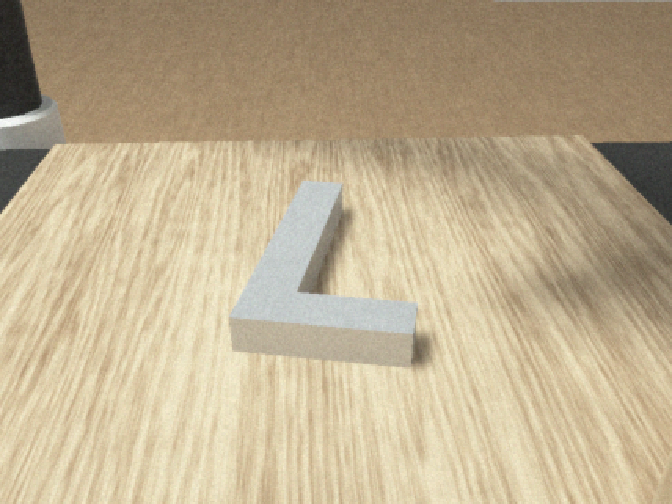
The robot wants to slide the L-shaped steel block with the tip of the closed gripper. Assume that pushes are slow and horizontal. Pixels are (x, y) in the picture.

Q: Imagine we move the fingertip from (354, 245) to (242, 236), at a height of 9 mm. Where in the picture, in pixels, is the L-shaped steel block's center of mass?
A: (309, 272)

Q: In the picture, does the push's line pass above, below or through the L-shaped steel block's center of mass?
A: Above it

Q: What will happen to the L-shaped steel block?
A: It slides, and turns counterclockwise by about 35° (seen from above).
